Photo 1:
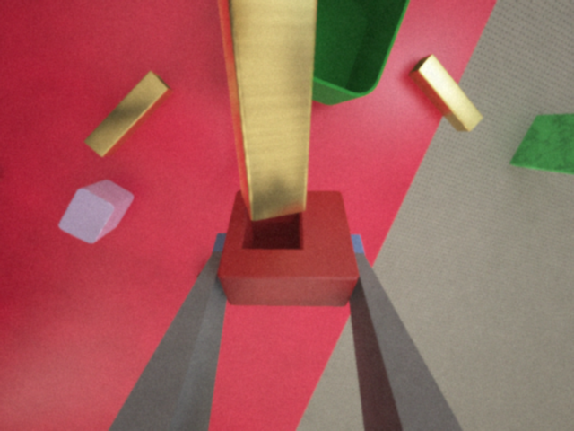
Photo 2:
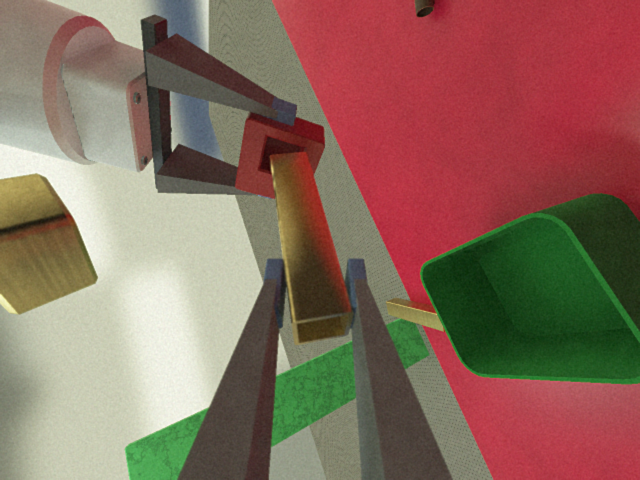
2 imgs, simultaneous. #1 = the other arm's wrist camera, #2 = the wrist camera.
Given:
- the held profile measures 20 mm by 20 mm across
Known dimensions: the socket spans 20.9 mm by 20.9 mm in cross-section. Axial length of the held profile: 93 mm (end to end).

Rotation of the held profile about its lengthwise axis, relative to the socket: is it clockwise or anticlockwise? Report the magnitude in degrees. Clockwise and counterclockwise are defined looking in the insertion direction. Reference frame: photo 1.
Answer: 19° anticlockwise
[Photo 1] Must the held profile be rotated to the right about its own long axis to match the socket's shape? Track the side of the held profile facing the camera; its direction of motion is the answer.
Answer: No
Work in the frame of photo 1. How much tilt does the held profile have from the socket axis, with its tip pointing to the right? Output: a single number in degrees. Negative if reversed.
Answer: -1
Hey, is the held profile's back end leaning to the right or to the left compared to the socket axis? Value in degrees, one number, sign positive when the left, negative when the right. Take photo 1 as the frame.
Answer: -1
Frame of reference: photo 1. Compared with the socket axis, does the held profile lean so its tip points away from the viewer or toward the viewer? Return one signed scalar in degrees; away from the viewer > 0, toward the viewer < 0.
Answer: -11
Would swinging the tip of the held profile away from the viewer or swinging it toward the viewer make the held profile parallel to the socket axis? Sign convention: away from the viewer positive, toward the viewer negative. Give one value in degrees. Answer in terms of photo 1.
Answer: 11
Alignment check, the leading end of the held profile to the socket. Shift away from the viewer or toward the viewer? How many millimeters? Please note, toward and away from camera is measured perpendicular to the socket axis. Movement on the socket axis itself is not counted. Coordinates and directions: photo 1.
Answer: 5.2 mm toward
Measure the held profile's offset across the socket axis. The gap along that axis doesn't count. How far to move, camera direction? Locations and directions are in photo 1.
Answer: 5.2 mm toward the camera.
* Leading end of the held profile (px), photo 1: (272, 200)
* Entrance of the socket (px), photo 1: (272, 224)
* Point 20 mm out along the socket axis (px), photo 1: (270, 183)
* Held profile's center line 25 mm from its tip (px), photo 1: (269, 133)
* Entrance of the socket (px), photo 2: (281, 159)
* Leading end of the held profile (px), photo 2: (289, 169)
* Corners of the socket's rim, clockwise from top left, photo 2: (267, 136), (304, 148), (294, 179), (259, 169)
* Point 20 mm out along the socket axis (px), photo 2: (278, 179)
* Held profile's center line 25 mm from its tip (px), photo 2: (295, 198)
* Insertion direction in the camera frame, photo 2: [-0.01, -0.72, 0.69]
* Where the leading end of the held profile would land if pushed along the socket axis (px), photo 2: (290, 162)
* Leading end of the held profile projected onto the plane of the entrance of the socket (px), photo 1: (273, 214)
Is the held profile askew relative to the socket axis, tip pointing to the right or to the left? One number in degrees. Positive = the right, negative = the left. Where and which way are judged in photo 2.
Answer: -11
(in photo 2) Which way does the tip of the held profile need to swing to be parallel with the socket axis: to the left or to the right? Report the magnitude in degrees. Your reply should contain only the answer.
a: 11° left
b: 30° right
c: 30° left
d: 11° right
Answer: d
